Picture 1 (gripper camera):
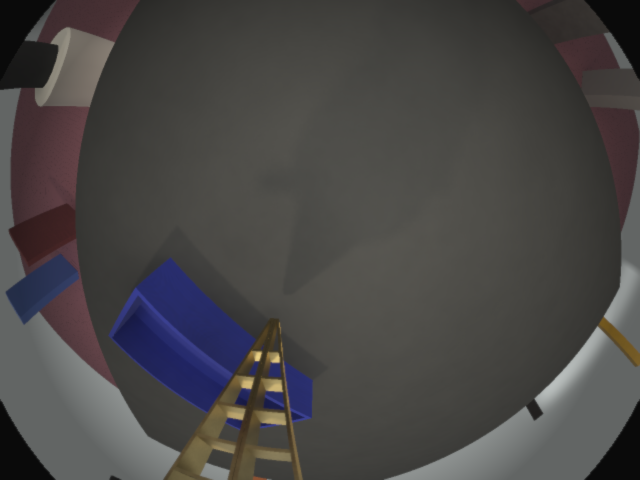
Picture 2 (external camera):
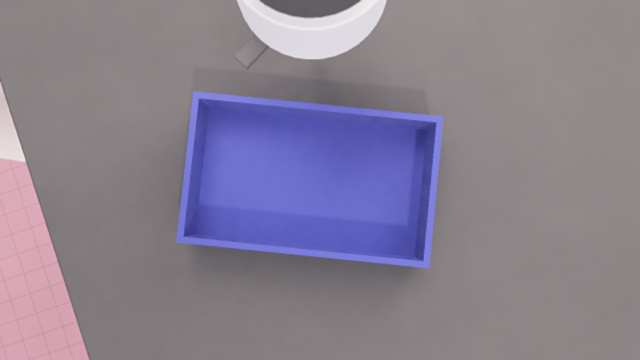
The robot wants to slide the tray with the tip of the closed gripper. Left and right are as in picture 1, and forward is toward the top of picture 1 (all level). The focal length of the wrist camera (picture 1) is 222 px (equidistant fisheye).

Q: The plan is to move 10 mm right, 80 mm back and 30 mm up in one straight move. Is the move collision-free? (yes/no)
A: yes

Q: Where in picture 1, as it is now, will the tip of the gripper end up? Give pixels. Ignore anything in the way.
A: (296, 416)

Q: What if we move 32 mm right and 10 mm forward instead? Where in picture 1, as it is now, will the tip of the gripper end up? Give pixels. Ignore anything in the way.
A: (326, 309)

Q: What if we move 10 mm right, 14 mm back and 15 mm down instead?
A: (294, 321)
